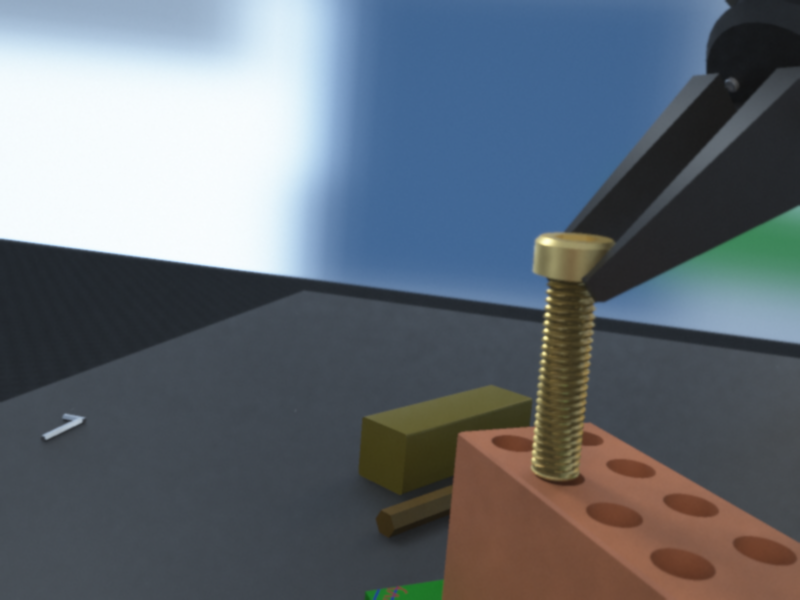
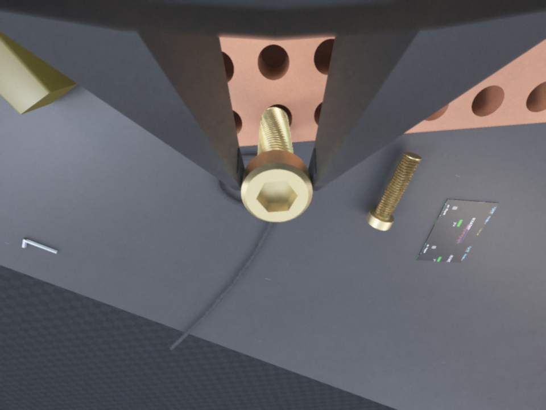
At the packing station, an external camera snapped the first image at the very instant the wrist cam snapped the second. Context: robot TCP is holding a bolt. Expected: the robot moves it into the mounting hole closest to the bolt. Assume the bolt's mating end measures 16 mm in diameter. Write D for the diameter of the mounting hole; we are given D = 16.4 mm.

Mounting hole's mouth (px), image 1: (559, 475)
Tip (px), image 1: (554, 471)
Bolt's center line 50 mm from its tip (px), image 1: (568, 323)
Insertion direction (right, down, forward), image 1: [-0.08, 0.98, 0.19]
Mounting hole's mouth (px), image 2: (277, 119)
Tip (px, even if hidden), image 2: (274, 120)
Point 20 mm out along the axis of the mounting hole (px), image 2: (277, 130)
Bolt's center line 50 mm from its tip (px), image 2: (275, 161)
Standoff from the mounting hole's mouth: 0.5 mm
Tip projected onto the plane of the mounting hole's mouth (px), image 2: (274, 120)
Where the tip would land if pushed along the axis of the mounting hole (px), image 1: (554, 473)

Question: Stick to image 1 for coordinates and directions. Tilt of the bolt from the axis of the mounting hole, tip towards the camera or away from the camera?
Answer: Away

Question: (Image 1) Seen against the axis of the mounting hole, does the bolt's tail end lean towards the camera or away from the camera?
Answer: Towards

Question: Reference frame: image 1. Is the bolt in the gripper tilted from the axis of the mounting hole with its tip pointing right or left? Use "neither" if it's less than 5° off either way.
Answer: neither

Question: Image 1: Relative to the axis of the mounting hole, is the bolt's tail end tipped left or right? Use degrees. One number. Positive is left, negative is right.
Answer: 1

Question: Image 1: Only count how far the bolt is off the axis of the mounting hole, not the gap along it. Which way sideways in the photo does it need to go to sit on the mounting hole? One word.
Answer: right

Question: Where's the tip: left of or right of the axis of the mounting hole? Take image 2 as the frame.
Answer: Left

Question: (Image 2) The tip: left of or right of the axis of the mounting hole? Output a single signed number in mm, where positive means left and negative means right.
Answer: 2.0

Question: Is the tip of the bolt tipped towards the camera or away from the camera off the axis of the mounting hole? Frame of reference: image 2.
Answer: Towards

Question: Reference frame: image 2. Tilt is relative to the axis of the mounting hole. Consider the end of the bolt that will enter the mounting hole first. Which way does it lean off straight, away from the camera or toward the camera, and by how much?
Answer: Toward the camera, 2°
